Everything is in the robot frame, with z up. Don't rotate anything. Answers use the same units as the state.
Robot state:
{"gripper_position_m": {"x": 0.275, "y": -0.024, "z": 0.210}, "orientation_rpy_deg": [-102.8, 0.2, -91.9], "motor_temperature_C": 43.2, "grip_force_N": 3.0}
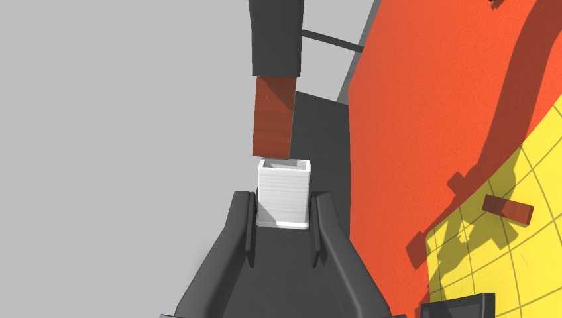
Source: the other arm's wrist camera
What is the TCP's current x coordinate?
0.275 m
